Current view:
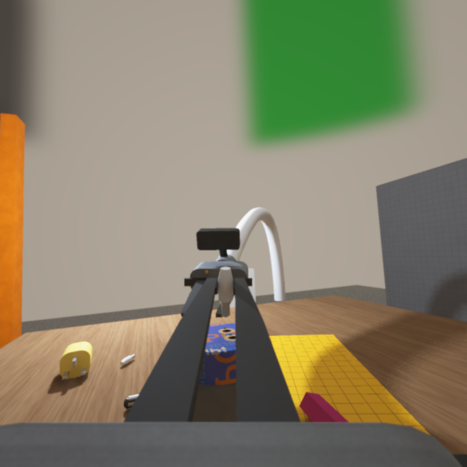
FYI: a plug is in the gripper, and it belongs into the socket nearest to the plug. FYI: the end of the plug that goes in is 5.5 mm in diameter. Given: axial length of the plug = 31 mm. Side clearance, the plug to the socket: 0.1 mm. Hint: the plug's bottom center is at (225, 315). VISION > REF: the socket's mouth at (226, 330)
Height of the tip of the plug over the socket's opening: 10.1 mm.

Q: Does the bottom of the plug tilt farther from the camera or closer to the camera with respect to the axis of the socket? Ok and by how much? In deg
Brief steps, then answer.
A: If it were straight, the plug would be seen about 76° from end-on
It's seen about 63° from end-on
Its tail end leans 76 - 63 = 13° closer to the camera, so its bottom points farther from the camera
Answer: Farther, 13°

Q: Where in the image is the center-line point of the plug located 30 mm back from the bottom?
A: (225, 270)

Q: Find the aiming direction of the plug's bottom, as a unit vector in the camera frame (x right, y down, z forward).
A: [0.00, 0.99, 0.15]

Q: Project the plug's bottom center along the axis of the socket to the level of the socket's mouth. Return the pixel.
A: (226, 332)
